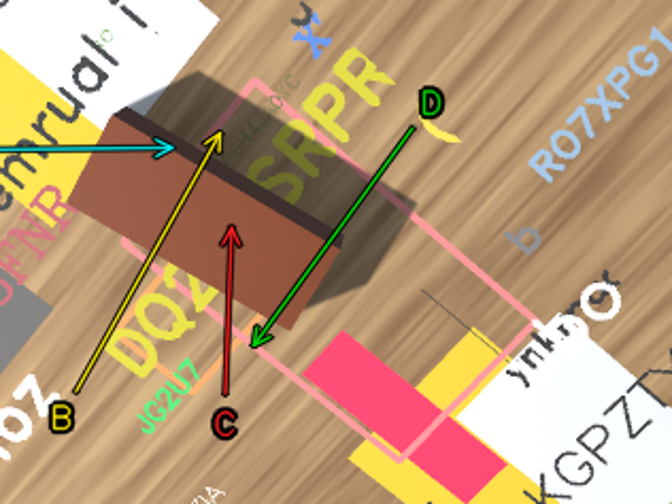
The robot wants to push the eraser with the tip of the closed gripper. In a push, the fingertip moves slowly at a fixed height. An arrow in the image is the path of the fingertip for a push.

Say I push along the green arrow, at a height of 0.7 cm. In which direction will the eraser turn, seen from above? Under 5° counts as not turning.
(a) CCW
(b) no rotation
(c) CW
c
